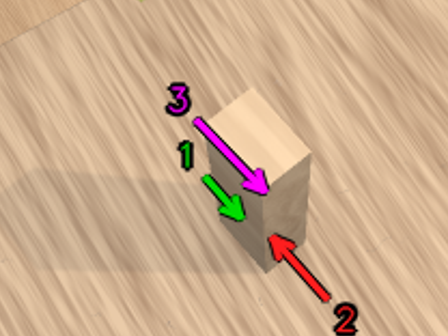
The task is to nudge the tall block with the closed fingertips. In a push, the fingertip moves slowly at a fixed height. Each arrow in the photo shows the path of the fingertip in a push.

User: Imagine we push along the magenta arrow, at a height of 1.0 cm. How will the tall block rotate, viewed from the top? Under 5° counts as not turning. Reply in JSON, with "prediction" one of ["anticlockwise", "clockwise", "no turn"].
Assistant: {"prediction": "clockwise"}
